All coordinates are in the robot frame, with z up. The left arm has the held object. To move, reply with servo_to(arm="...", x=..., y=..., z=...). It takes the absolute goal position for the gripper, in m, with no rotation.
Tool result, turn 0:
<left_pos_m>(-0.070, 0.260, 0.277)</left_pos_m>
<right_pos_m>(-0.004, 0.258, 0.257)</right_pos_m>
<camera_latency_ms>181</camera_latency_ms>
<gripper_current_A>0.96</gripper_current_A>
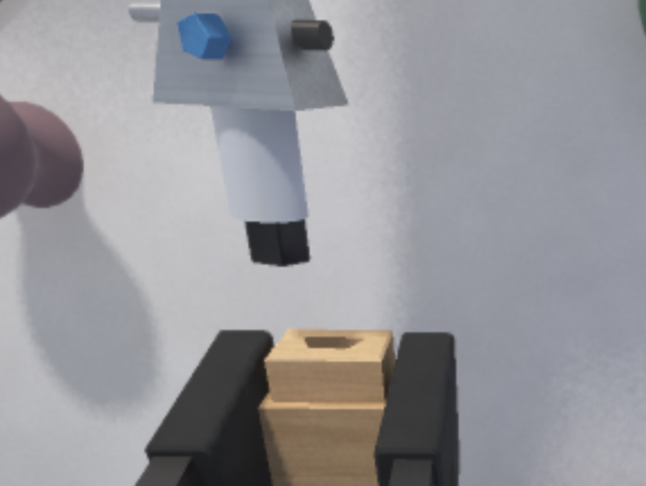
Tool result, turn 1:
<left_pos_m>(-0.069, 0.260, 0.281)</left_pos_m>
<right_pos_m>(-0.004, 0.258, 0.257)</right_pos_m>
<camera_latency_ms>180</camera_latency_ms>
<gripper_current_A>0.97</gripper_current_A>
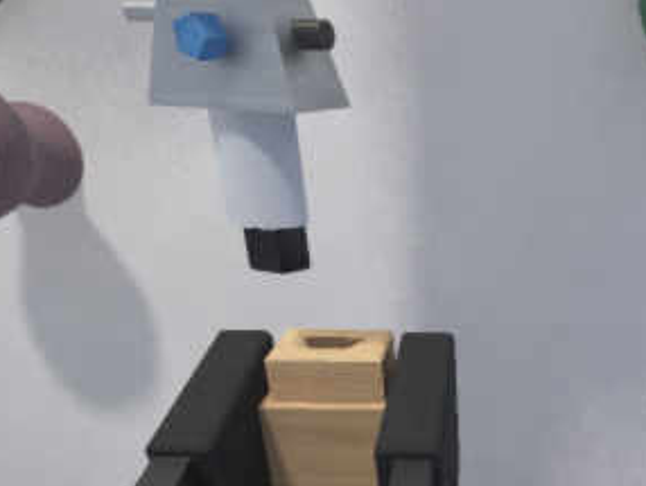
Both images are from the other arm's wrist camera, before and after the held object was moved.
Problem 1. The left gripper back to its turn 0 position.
servo_to(arm="left", x=-0.070, y=0.260, z=0.277)
